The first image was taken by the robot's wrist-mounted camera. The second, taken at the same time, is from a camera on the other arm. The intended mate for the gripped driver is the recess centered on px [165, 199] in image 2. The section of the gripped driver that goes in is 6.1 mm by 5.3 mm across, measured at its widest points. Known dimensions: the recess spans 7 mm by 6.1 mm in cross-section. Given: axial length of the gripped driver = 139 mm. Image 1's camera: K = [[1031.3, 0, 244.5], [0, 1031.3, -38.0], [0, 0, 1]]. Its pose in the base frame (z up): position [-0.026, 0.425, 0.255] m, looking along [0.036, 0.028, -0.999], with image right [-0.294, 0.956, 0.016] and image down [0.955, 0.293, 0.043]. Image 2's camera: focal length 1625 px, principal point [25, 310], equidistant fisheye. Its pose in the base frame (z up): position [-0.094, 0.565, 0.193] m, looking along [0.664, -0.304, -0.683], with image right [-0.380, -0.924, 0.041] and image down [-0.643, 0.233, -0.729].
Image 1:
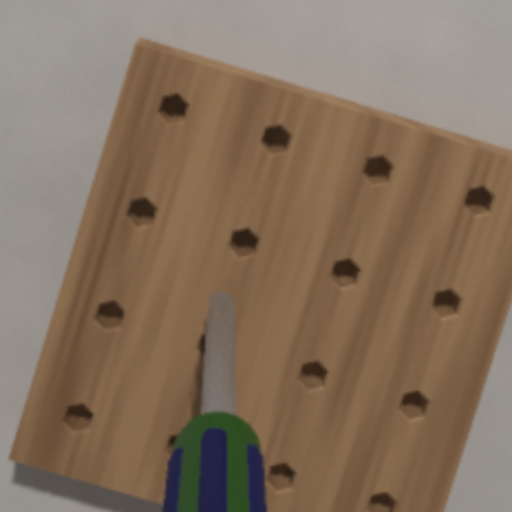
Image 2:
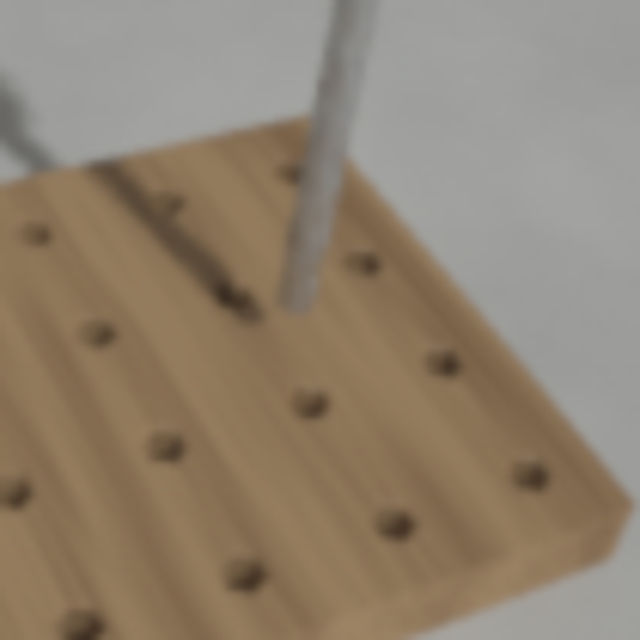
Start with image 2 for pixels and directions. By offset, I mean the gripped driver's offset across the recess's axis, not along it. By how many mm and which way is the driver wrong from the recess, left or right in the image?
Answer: 23.8 mm right
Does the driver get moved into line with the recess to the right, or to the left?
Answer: left
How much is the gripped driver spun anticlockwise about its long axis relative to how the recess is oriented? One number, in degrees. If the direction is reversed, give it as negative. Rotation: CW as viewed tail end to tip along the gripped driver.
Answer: 12
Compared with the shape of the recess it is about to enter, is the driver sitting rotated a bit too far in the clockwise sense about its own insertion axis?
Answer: No
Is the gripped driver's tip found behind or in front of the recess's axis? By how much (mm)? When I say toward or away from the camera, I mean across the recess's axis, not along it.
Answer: 32.3 mm in front
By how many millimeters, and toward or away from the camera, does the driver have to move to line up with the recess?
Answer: 32.3 mm away from the camera.
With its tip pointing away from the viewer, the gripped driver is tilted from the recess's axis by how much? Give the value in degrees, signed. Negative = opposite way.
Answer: 0
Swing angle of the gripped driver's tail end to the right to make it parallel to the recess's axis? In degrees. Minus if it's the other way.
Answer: -1
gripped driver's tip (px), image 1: [221, 302]
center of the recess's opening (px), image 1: [179, 448]
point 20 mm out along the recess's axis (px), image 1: [175, 495]
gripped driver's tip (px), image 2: [293, 304]
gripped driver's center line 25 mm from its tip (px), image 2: [320, 179]
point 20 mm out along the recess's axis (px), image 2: [176, 107]
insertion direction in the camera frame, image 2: [-0.04, 0.73, 0.68]
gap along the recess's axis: 9.7 mm
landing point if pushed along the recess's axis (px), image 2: [284, 348]
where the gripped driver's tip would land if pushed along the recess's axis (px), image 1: [221, 287]
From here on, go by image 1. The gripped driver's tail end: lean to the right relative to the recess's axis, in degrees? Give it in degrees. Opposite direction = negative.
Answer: 0
